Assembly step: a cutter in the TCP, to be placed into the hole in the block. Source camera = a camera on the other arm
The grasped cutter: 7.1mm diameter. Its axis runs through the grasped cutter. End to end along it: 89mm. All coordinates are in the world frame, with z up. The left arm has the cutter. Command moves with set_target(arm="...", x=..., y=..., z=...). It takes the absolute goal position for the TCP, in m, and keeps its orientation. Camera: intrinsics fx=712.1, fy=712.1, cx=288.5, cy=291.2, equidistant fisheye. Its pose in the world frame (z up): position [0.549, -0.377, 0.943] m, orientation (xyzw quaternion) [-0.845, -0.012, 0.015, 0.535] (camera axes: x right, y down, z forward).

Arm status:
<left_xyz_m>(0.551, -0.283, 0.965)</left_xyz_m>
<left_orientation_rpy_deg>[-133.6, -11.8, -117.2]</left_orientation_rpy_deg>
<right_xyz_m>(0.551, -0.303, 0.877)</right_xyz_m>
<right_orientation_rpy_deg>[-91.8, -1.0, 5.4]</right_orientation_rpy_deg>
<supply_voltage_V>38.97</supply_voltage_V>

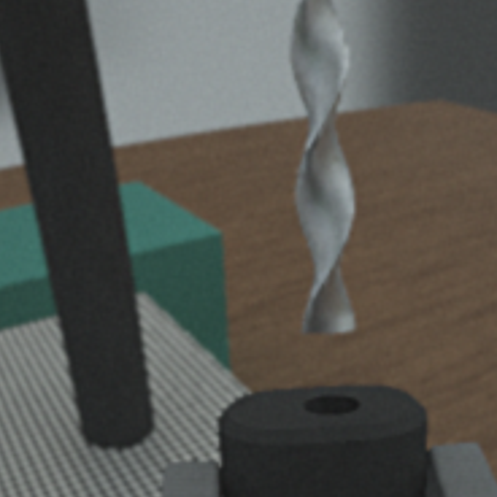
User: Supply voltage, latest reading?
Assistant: 38.97 V

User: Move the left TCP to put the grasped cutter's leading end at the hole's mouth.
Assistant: set_target(arm="left", x=0.551, y=-0.286, z=0.955)

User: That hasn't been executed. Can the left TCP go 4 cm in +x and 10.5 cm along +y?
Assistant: set_target(arm="left", x=0.591, y=-0.178, z=0.965)
